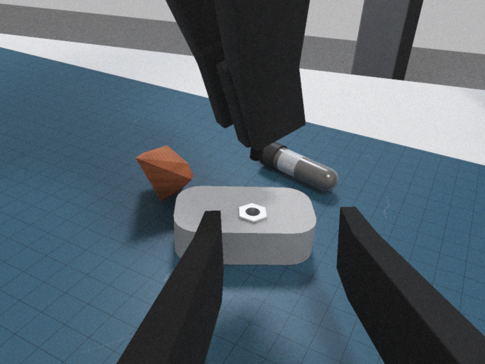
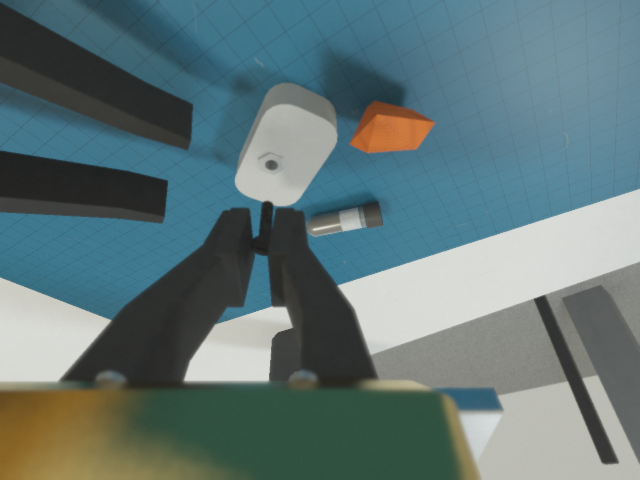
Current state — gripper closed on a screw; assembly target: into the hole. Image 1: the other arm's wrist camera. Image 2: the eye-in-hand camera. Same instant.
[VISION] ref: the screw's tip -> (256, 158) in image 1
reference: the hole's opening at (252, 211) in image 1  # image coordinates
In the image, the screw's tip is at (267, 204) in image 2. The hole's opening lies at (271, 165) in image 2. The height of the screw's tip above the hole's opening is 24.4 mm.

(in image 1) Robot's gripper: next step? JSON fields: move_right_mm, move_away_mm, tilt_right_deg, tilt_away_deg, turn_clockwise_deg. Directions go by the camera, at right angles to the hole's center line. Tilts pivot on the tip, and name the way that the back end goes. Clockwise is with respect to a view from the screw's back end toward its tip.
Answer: {"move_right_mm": 0.3, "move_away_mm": 0.0, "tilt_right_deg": -2, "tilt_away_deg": -1, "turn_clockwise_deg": 0}
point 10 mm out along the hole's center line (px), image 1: (254, 190)
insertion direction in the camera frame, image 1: [-0.05, 0.85, 0.52]
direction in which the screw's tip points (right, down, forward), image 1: [-0.08, 0.86, 0.50]
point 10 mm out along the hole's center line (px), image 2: (270, 180)
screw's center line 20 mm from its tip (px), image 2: (264, 244)
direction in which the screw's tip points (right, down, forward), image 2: [-0.02, -0.82, 0.57]
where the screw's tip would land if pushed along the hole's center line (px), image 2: (271, 164)
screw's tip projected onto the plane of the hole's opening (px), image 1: (252, 211)

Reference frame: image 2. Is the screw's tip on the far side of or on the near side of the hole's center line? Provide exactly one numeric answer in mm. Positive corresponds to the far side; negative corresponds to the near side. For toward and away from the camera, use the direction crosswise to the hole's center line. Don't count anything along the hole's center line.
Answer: -0.3
